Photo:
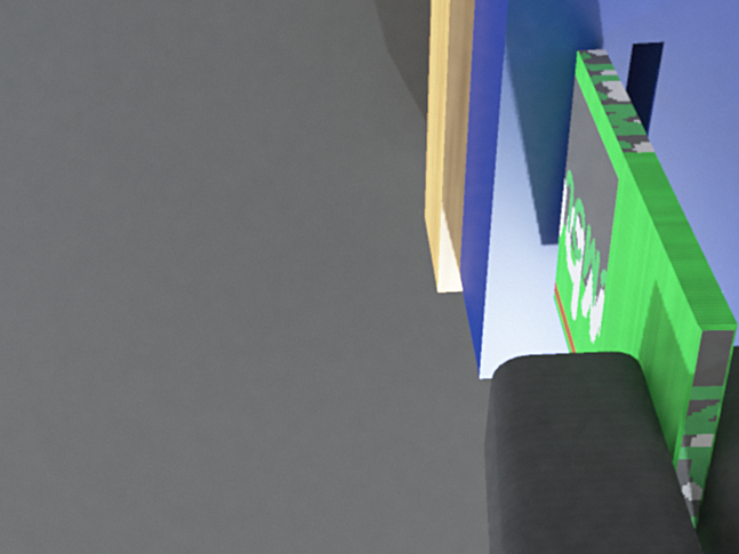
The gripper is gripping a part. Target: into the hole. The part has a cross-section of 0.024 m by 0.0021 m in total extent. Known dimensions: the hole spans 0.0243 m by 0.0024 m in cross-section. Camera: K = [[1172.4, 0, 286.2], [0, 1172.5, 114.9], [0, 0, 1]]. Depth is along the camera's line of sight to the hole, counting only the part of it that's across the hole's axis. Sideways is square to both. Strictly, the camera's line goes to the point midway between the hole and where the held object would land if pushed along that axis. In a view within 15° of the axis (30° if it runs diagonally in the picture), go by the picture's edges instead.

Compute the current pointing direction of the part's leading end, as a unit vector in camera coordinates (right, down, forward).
[0.01, -0.51, 0.86]
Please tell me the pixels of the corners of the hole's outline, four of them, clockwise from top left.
(632, 43), (664, 41), (624, 272), (597, 273)
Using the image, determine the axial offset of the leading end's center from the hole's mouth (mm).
1
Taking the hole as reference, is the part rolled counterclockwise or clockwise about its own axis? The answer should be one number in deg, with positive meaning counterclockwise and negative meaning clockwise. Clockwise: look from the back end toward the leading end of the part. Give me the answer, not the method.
-0.6
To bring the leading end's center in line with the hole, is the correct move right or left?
right
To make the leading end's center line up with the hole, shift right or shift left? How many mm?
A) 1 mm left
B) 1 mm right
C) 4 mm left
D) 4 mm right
D
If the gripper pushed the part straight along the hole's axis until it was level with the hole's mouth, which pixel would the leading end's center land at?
(573, 168)
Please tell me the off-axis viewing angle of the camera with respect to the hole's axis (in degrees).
42.4
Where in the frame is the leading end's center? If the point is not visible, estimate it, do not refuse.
(577, 180)
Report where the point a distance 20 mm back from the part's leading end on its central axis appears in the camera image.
(637, 346)
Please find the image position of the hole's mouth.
(628, 166)
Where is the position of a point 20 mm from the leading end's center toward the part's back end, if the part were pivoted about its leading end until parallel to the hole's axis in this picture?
(642, 369)
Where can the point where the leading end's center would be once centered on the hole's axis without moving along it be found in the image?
(633, 177)
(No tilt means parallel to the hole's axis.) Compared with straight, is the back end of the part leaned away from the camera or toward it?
Toward the camera
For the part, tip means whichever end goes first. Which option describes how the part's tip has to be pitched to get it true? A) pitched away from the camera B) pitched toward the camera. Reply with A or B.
B
